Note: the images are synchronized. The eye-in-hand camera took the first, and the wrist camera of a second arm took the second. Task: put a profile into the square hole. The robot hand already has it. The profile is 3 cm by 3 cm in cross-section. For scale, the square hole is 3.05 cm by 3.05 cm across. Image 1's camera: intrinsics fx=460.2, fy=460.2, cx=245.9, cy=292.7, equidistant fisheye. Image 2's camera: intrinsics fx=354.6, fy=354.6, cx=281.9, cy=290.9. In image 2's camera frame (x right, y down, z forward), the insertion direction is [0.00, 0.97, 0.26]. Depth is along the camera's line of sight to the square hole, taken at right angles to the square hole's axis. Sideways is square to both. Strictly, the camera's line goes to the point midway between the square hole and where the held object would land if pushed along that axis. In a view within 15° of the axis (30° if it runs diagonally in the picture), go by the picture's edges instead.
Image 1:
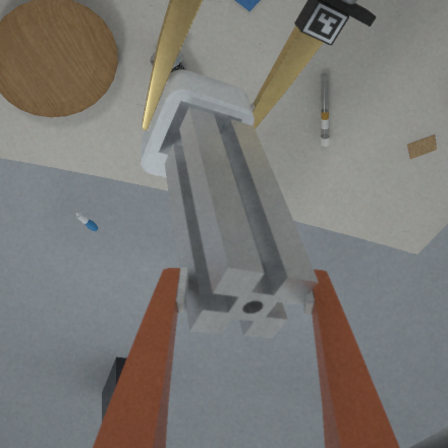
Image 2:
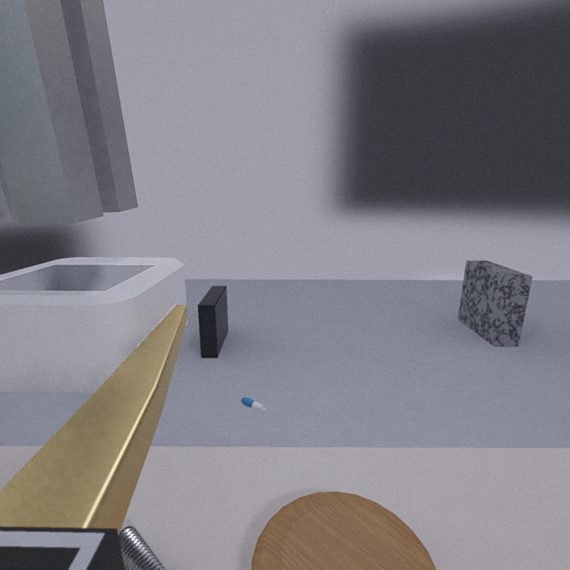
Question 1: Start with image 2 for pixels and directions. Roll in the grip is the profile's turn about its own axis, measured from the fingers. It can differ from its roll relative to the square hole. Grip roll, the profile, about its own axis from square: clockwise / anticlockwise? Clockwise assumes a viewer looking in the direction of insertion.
clockwise
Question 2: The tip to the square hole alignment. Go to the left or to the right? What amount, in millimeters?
right, 4 mm
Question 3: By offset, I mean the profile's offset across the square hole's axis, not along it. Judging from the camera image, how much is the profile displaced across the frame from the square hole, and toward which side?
4 mm toward the left
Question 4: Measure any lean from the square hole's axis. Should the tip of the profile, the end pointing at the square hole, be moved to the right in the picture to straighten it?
No
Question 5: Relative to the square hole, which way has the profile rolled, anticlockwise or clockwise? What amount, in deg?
0°
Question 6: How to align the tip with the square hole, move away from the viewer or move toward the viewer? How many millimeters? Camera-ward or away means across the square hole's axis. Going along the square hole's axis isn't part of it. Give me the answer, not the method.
away, 5 mm
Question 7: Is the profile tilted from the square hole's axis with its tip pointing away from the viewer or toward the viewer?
away
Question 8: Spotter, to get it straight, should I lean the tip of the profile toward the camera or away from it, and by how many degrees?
Toward the camera, 2°
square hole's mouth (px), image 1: (199,135)
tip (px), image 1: (208,144)
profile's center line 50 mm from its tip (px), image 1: (229,220)
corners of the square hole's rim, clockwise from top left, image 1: (180,100), (242,119), (216,167), (158,152)
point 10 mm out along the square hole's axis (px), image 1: (201,148)
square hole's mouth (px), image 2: (76,275)
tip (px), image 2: (48,216)
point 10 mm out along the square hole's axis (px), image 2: (70,237)
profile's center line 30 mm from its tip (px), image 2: (11,68)
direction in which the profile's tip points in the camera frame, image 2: [0.04, 0.94, 0.32]
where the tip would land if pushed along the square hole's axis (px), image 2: (59,281)
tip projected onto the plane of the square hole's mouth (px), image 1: (205,125)
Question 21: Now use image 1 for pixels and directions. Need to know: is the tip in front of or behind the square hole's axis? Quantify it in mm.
in front, 5 mm
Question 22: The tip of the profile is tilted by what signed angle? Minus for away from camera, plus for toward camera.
-2°
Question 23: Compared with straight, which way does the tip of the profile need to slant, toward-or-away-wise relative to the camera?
Toward the camera
